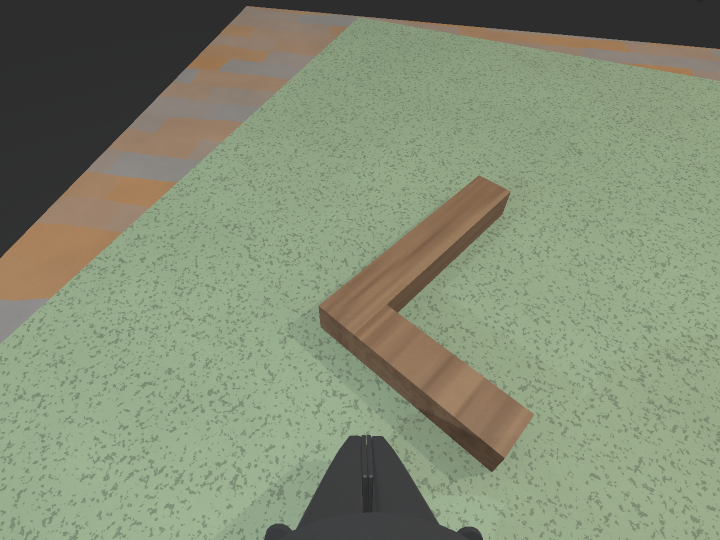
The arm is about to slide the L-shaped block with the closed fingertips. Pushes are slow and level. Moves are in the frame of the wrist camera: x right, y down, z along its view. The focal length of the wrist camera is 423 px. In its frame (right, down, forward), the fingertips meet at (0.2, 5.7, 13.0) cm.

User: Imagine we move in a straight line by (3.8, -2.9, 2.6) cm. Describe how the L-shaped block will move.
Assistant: It slides, and turns counterclockwise by about 20° (seen from above).
